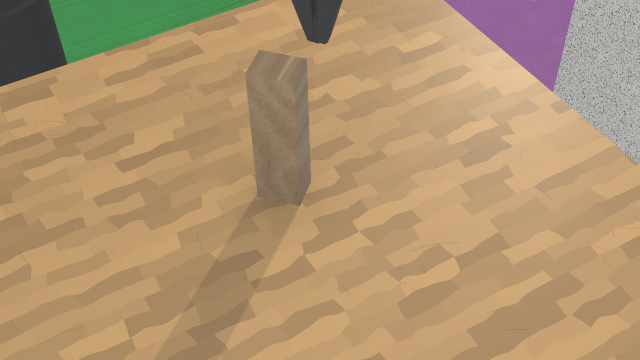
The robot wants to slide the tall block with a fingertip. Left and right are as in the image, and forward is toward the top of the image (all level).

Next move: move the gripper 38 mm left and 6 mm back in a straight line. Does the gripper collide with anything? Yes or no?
No
